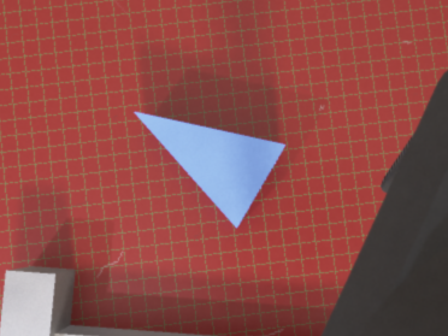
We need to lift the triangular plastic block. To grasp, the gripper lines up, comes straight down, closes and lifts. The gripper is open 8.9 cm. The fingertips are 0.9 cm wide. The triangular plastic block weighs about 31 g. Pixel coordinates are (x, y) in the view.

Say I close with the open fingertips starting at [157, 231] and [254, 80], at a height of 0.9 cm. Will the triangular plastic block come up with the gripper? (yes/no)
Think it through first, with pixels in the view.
Way in: clear.
The fingers overlap it by 1.3 cm from their tips.
Width at the pads: 2.6 cm
Once gripped, the pads press on it about 20° from head-on.
Weight: about 31 g
Center of mass: [219, 165], 0.8 cm horizontally from the middle of where it's gripped
The pads can hold that.
Answer: yes
